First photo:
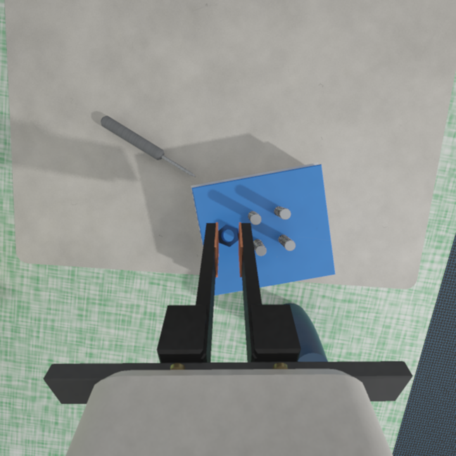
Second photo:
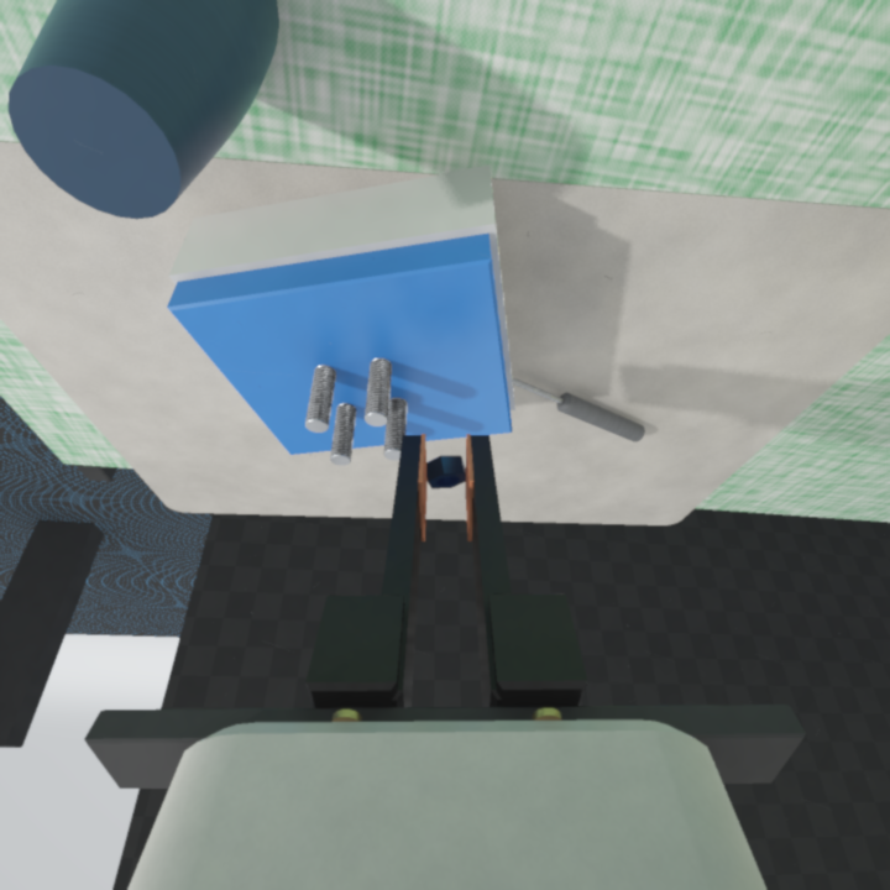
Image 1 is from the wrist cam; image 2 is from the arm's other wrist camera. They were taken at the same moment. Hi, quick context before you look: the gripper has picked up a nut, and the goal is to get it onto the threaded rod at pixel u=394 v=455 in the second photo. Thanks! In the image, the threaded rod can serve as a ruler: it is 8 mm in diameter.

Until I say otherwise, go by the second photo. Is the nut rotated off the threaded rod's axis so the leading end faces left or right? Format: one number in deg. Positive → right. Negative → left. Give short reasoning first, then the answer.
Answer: Leading end at (444, 463)
10 mm back along its center line: (449, 490)
If it were straight, that would be at (444, 488)
The difference has a component of 5.1 px right
At about 2.97 px/mm, that's 5.1 / 2.97 = 1.7 mm
Its rear end leans asin(1.7 / 10) = 10° that way, so its leading end points left
Final answer: -10
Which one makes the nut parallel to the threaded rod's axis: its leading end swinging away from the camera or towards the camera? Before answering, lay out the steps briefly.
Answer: Leading end at (444, 463)
10 mm back along its center line: (449, 490)
If it were straight, that would be at (444, 488)
The difference has a component of 1.6 px away from the camera
At about 1.39 px/mm, that's 1.6 / 1.39 = 1.2 mm
Its rear end leans asin(1.2 / 10) = 7° that way, so its leading end points towards the camera
Final answer: Away
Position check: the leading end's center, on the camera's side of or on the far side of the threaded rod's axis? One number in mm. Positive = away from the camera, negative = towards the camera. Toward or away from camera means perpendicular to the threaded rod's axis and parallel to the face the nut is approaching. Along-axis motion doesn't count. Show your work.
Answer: Leading end at (444, 463), threaded rod at (394, 455)
Gap along the axis ≈ 9.0 mm
Pushed straight on, it lands at (444, 441)
Its miss has a component of 15.7 px towards the camera
Scale that way ≈ 1.47 px/mm
Offset = 15.7 / 1.47 = 10.7 mm
Final answer: -10.7
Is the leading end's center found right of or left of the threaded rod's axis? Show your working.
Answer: Leading end at (444, 463), threaded rod at (394, 455)
Gap along the axis ≈ 9.0 mm
Pushed straight on, it lands at (444, 441)
Its miss has a component of 49.7 px right
Scale that way ≈ 2.76 px/mm
Offset = 49.7 / 2.76 = 18.0 mm
Final answer: Right
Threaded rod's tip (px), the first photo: (255, 219)
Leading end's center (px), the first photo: (229, 235)
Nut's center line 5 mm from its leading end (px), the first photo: (228, 235)
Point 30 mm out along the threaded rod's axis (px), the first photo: (261, 225)
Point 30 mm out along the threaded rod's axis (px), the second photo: (389, 531)
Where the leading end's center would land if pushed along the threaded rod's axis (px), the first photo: (229, 233)
